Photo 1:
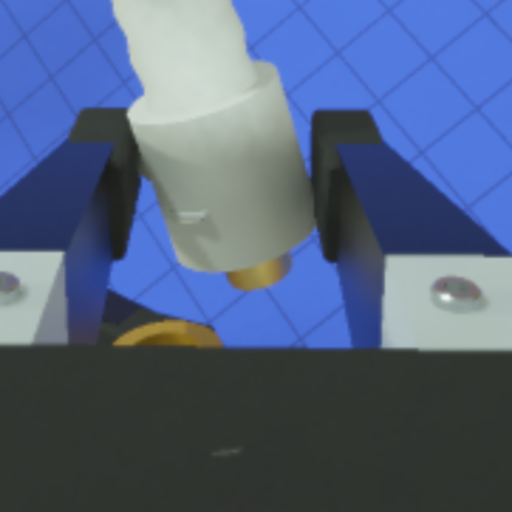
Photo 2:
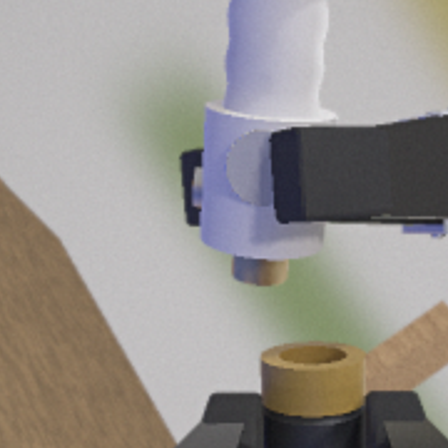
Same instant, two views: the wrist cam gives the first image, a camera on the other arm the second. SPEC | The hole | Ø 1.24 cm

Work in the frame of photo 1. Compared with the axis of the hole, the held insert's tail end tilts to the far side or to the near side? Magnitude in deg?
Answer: Far side, 1°
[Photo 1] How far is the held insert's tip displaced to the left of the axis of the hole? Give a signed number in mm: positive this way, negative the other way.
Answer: -17
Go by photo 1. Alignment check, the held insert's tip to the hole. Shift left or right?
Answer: Left
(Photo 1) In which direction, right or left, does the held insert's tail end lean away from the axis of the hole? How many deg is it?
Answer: Left, 11°
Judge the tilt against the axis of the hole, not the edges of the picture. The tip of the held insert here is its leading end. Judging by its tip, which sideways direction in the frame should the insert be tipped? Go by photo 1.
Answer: Left
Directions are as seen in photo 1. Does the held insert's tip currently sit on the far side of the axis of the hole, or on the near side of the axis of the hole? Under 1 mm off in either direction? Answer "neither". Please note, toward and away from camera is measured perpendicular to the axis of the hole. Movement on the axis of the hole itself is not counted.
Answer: neither
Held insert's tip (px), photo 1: [260, 272]
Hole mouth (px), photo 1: [163, 353]
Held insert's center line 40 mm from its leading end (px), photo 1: [185, 38]
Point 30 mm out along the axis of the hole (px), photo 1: [140, 181]
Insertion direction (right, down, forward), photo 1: [0.11, 0.96, 0.27]
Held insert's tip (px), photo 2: [259, 276]
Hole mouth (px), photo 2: [313, 354]
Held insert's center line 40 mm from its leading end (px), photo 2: [275, 59]
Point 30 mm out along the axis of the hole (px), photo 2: [311, 186]
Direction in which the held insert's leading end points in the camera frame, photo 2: [-0.09, 0.91, 0.41]
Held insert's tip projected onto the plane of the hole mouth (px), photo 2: [260, 337]
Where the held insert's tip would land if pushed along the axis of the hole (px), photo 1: [267, 339]
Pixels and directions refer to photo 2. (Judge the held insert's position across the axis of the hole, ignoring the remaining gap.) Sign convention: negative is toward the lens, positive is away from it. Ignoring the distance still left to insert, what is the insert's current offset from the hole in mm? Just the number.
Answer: 14
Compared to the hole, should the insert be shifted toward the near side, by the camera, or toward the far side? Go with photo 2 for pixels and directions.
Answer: Toward the near side, 14 mm.
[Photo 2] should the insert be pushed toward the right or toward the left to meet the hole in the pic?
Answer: toward the right
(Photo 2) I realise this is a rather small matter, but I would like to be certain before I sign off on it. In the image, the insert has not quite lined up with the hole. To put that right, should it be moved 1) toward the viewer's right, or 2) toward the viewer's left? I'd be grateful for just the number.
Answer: 1
